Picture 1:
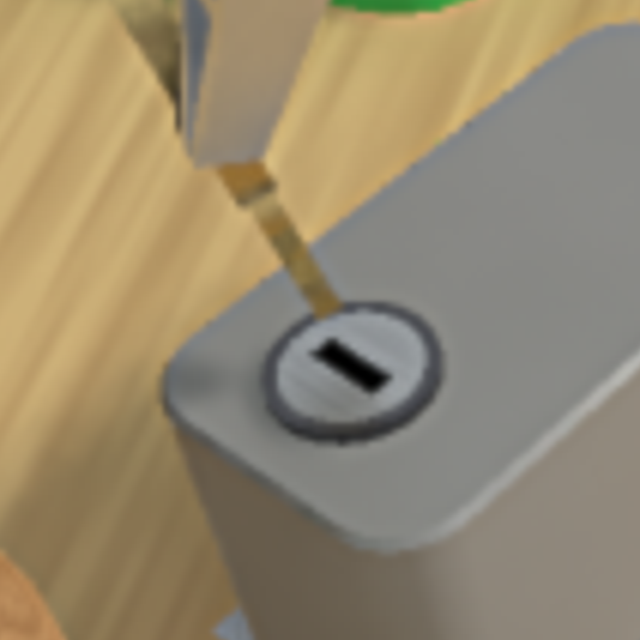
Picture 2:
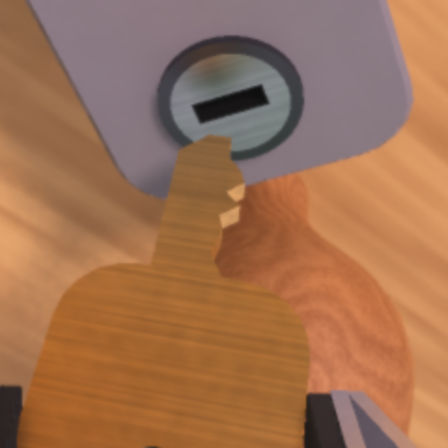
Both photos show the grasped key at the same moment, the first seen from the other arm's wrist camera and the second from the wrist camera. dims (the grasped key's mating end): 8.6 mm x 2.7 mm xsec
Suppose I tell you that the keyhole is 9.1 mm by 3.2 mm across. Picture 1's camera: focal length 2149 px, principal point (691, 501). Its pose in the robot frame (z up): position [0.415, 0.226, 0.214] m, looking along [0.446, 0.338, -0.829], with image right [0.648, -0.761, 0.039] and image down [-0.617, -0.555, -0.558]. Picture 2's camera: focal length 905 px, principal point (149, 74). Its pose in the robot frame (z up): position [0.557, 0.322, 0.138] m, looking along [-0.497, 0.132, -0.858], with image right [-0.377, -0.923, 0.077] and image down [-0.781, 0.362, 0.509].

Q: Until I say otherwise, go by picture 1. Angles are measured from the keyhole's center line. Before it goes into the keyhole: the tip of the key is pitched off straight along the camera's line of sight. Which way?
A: Toward the lens

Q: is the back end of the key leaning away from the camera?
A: yes

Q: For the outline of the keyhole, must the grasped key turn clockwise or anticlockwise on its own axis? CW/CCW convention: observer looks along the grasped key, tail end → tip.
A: anticlockwise

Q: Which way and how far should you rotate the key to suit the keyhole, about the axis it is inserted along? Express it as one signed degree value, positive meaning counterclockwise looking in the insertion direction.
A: +22°

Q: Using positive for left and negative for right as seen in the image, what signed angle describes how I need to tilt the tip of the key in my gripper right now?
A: 13°

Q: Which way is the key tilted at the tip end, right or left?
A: Right

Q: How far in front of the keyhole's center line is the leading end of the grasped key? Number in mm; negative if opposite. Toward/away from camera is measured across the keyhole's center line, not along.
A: -1

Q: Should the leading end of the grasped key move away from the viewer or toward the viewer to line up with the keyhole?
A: toward
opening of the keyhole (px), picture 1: (351, 366)
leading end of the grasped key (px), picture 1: (327, 307)
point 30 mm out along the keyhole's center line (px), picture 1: (286, 132)
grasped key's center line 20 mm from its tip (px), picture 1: (230, 150)
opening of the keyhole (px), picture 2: (230, 104)
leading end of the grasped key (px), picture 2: (220, 143)
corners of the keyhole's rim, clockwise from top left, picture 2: (190, 104), (261, 83), (269, 103), (200, 124)
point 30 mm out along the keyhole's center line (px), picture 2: (237, 288)
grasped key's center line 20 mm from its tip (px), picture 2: (189, 292)
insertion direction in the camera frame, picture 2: [0.05, -0.55, 0.83]
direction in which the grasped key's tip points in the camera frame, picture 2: [0.21, -0.70, 0.69]
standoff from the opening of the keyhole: 7 mm
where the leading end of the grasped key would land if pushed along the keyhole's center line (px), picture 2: (219, 107)
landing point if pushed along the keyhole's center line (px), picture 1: (342, 359)
